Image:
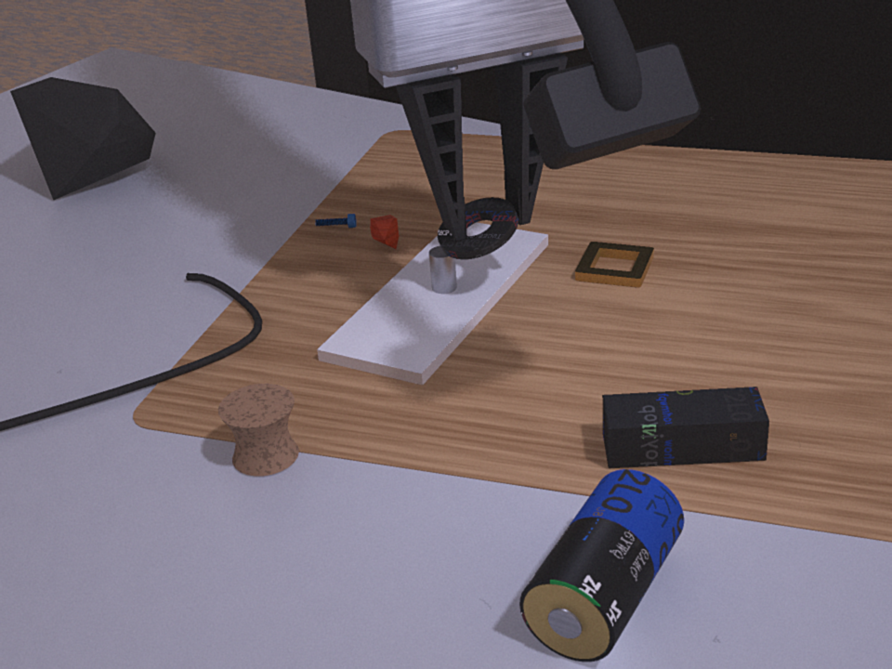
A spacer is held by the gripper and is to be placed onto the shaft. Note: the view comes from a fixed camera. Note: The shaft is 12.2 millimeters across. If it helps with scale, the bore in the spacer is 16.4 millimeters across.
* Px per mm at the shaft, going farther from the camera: 1.0
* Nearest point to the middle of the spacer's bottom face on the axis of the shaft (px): [440, 234]
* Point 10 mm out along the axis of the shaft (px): [440, 232]
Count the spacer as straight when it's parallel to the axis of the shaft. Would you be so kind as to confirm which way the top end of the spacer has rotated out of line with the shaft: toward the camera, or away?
Toward
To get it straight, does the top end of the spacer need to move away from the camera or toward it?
Away
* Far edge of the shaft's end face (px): [441, 245]
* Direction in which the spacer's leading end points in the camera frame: [0.36, 0.70, 0.62]
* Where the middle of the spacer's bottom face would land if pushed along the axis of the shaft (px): [480, 249]
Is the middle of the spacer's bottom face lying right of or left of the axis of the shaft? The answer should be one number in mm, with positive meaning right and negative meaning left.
+18
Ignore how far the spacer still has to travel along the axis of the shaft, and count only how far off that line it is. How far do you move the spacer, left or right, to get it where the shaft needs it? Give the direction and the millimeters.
18 mm left
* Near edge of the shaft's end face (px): [441, 257]
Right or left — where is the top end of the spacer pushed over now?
It is pushed over to the left.
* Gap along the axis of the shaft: 9 mm
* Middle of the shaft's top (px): [441, 251]
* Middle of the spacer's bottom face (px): [479, 232]
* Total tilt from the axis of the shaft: 19 deg
